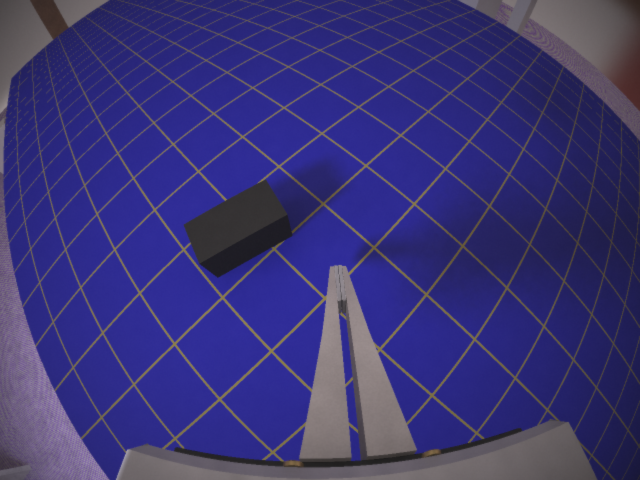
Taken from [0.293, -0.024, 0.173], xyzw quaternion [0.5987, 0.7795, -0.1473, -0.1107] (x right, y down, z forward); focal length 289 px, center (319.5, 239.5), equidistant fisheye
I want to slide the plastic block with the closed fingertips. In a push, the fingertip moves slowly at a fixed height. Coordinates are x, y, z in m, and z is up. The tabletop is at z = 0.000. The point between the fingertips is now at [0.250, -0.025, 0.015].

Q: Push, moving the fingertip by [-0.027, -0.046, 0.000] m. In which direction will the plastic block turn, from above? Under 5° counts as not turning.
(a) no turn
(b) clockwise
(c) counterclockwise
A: c
